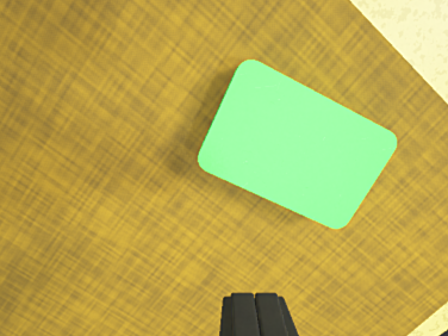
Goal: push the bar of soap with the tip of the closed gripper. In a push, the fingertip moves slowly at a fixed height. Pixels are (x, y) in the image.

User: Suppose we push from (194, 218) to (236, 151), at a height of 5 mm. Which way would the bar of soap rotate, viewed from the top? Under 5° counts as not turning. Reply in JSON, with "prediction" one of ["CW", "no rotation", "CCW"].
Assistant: {"prediction": "CW"}
